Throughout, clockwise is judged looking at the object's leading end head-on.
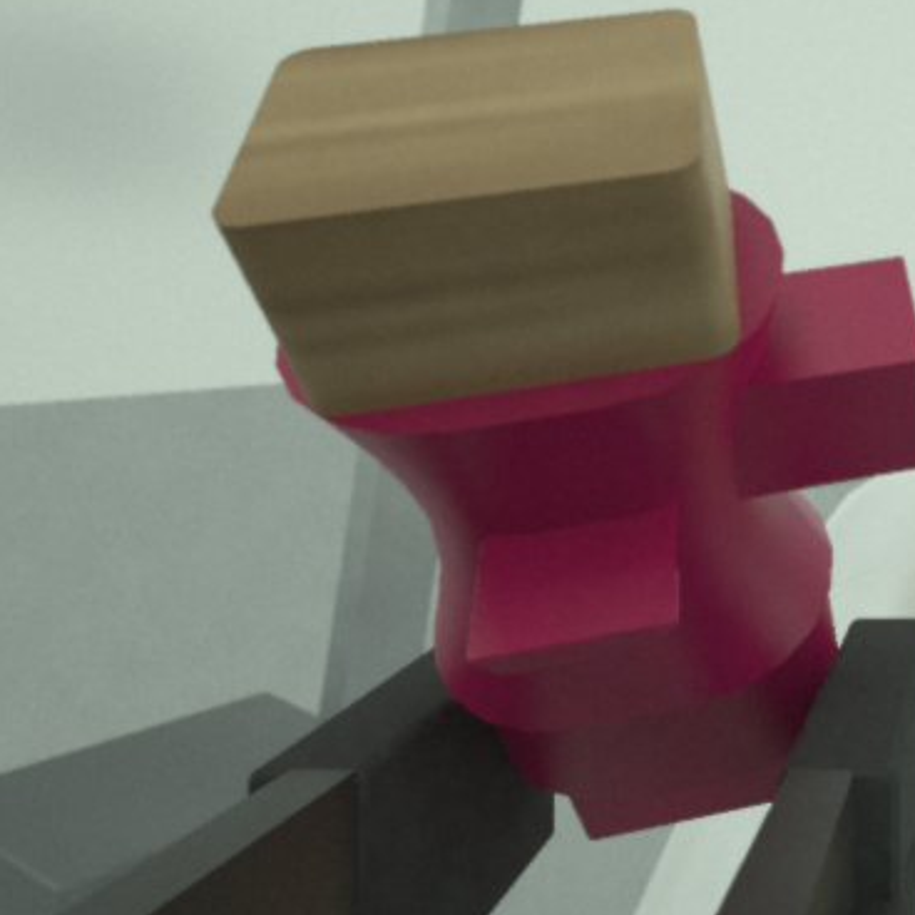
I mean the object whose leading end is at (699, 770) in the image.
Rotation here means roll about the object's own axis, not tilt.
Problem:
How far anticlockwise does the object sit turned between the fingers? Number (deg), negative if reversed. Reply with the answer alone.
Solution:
-13
